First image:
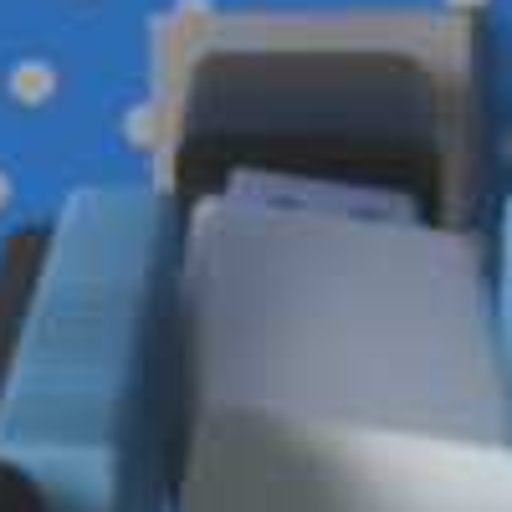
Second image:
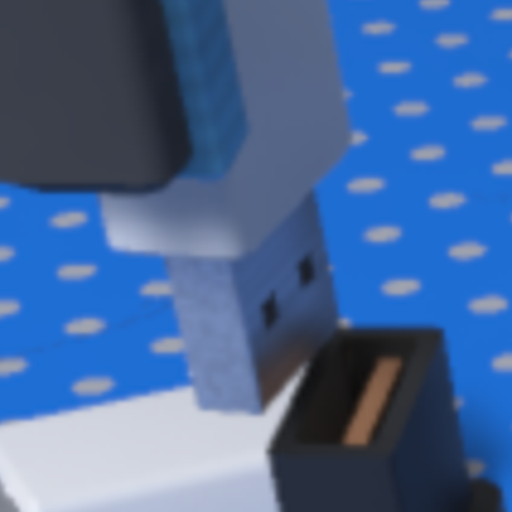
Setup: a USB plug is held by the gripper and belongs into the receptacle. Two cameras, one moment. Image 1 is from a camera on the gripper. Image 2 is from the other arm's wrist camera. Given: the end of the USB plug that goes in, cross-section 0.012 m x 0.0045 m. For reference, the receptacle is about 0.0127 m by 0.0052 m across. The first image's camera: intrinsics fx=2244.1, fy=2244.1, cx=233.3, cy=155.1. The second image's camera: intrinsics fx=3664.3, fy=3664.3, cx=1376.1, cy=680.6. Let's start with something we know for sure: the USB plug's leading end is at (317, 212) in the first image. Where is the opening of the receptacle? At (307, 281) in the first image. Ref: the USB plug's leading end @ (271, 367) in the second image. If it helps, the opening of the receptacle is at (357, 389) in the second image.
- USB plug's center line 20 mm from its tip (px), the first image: (330, 333)
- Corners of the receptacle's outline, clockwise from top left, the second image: (340, 337), (420, 337), (374, 444), (291, 443)
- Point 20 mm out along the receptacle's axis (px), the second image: (303, 106)
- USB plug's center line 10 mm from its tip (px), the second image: (241, 226)
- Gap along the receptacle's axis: 1.2 mm
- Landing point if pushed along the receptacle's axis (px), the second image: (274, 383)
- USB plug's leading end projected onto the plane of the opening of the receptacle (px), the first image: (317, 206)

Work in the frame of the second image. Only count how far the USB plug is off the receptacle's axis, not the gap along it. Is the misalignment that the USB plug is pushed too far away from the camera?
Yes

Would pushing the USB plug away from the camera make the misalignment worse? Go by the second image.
Yes

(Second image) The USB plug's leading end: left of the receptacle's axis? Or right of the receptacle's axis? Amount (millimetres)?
4.9 mm left

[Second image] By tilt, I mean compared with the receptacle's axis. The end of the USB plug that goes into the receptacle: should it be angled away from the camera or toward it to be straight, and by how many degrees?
Away from the camera, 2°

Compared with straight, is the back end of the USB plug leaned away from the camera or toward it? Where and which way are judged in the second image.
Away from the camera

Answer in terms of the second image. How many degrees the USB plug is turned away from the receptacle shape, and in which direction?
10° clockwise

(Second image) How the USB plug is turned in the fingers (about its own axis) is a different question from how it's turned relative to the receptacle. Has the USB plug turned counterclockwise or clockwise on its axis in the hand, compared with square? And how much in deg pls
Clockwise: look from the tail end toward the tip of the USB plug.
10° clockwise

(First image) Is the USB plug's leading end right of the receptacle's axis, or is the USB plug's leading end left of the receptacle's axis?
Right

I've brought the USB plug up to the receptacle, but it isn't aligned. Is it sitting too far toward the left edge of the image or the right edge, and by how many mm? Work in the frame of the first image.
The right edge, 0.6 mm

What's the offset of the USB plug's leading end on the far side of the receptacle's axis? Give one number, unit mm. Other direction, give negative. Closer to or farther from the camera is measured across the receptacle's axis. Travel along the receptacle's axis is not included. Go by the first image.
-5.4

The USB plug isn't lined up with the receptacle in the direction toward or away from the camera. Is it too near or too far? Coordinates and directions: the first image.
Too near
